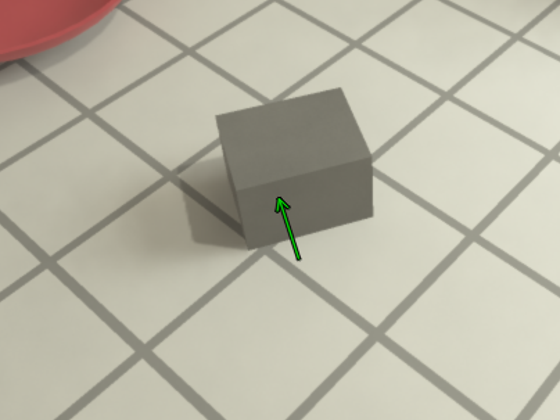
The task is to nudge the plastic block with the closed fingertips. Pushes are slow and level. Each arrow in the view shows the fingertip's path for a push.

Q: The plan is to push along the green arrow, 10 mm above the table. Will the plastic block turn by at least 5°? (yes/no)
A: yes
